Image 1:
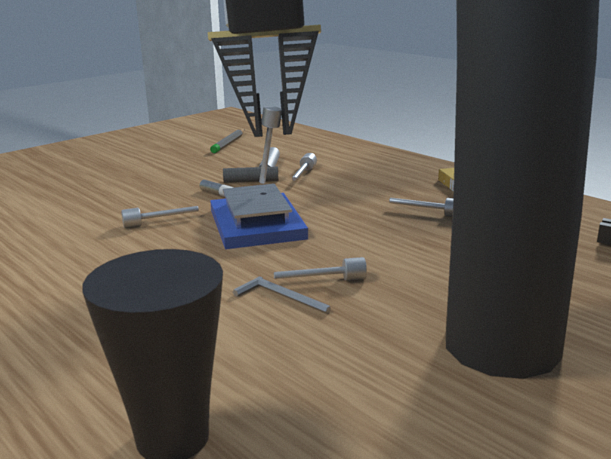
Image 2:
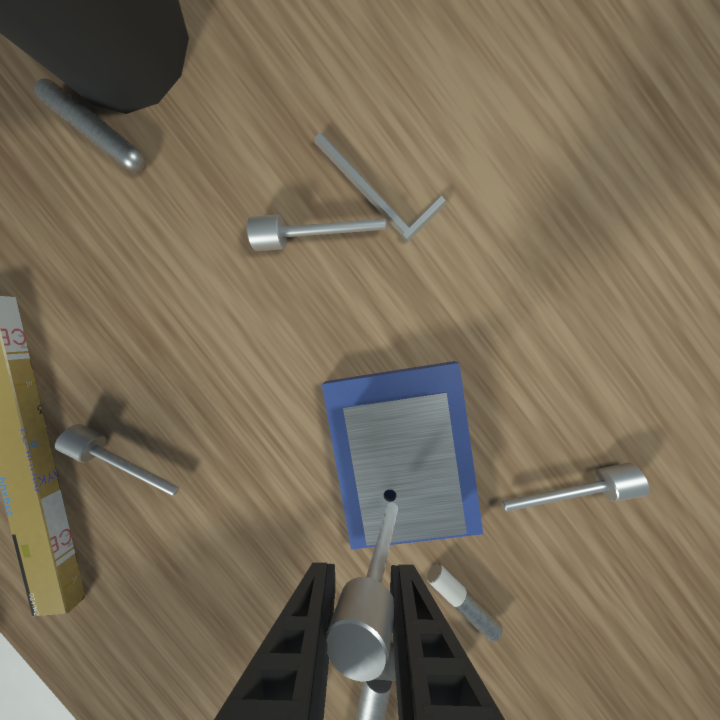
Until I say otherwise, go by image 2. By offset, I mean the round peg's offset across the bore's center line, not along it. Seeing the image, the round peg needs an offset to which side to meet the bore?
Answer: The left

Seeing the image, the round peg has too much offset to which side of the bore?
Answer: The right

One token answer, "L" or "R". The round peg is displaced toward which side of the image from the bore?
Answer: R

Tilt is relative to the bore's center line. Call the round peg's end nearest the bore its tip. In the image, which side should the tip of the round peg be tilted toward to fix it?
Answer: Left

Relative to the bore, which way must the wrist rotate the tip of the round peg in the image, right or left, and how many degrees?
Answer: Left, 10 degrees
